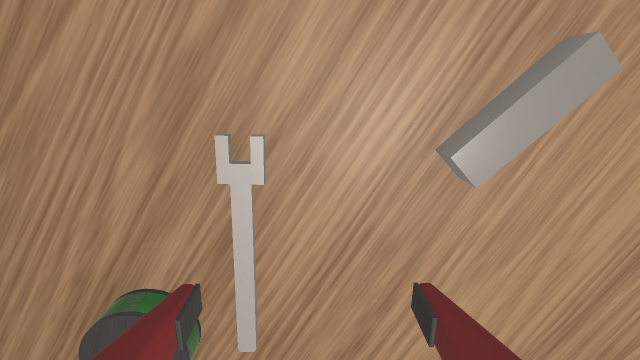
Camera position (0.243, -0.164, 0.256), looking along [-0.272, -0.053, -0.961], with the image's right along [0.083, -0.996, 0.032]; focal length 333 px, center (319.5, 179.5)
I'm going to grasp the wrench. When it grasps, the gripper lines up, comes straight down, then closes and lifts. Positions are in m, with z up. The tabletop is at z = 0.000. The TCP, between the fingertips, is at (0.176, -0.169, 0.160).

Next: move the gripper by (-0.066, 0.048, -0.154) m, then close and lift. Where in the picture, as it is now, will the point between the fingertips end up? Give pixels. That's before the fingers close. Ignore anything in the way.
(243, 247)

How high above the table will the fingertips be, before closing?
0.006 m

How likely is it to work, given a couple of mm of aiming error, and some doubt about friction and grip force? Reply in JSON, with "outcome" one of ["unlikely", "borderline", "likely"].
{"outcome": "likely"}
